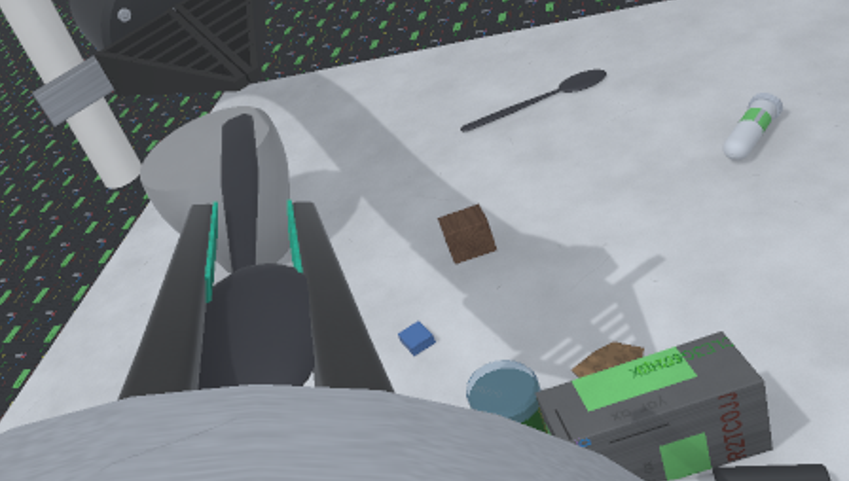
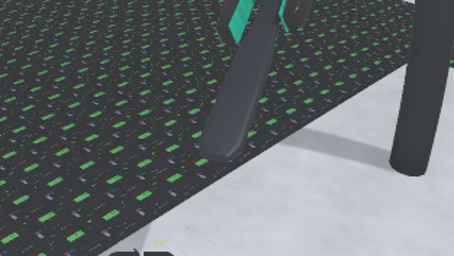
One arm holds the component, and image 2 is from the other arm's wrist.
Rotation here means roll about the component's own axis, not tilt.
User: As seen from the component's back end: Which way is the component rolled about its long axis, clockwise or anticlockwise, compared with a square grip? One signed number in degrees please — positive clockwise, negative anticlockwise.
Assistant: -22
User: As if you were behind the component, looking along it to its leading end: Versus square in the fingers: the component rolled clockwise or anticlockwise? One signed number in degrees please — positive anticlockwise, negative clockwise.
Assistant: 22
